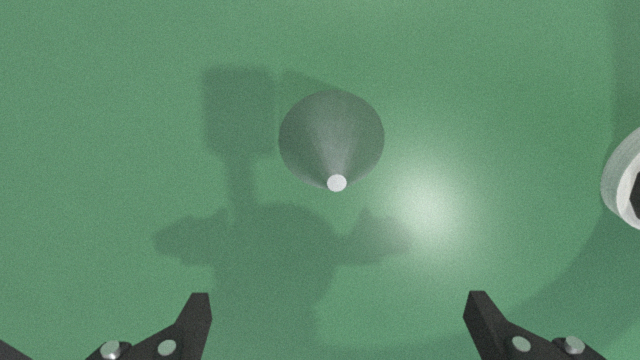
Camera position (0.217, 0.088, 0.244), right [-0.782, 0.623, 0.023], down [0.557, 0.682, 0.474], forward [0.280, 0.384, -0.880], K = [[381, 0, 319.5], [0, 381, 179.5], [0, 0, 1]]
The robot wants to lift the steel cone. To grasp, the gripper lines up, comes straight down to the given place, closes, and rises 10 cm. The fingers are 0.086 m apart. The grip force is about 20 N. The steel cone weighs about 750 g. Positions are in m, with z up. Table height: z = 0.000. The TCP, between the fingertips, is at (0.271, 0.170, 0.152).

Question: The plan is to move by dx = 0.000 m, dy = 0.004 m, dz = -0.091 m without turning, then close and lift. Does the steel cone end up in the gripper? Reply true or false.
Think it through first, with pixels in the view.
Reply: Open fingertips: (254, 183) and (410, 183)
Their height above the table: 0.060 m
Way in: clear.
Between the pads: nothing. They close 0.002 m short of it.
Answer: false

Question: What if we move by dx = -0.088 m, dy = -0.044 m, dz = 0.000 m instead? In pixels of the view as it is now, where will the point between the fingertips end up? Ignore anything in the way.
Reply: (531, 15)

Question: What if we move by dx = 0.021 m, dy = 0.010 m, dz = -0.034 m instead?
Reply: (309, 279)

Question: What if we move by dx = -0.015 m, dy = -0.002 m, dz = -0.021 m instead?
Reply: (365, 239)

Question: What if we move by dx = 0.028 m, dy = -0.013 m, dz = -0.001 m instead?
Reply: (252, 320)

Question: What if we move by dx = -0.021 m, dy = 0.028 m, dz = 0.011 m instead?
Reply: (445, 349)

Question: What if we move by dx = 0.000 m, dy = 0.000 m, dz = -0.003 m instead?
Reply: (338, 298)

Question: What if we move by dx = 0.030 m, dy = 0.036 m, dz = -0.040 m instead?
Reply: (329, 312)

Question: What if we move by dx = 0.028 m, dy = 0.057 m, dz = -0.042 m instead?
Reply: (356, 330)
